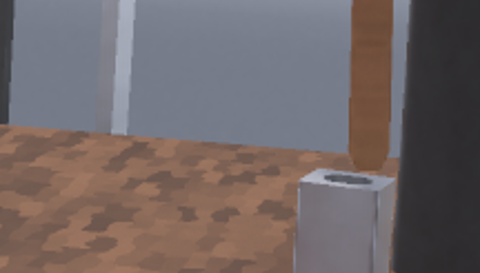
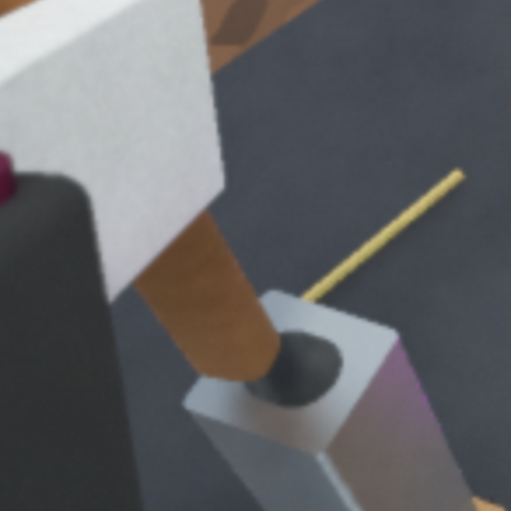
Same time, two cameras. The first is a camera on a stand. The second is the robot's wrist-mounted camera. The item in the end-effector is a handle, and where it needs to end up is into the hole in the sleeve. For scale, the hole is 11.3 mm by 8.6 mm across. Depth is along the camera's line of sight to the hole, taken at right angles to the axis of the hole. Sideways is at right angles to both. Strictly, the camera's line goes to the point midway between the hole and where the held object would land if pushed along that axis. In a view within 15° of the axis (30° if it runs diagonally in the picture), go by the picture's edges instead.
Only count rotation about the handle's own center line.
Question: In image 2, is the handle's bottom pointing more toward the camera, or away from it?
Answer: away

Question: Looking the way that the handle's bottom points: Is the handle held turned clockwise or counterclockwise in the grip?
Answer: counterclockwise

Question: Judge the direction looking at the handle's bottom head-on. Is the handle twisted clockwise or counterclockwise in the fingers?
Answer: clockwise
